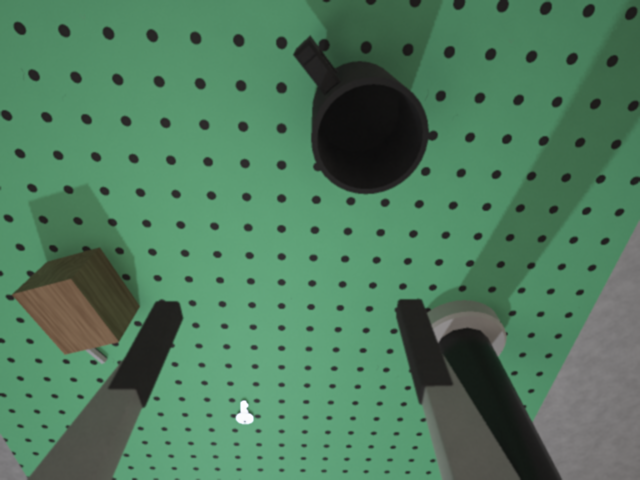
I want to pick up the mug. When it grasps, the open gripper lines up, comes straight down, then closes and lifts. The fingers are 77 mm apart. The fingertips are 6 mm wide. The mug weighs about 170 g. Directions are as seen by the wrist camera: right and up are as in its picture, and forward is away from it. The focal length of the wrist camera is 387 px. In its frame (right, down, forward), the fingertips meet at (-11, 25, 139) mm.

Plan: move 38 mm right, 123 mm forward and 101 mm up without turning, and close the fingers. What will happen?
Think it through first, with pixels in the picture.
Open fingertips: (303, 127) and (417, 126)
Their height above the table: 37 mm
Way in: clear.
The fingers overlap it by 42 mm from their tips.
Width at the pads: 66 mm
Once gripped, the pads press on it head-on.
Weight: about 170 g
Center of mass: (356, 114), 10 mm horizontally from the middle of where it's gripped
The pads can hold that.
Answer: It's held firmly, and lifts cleanly.
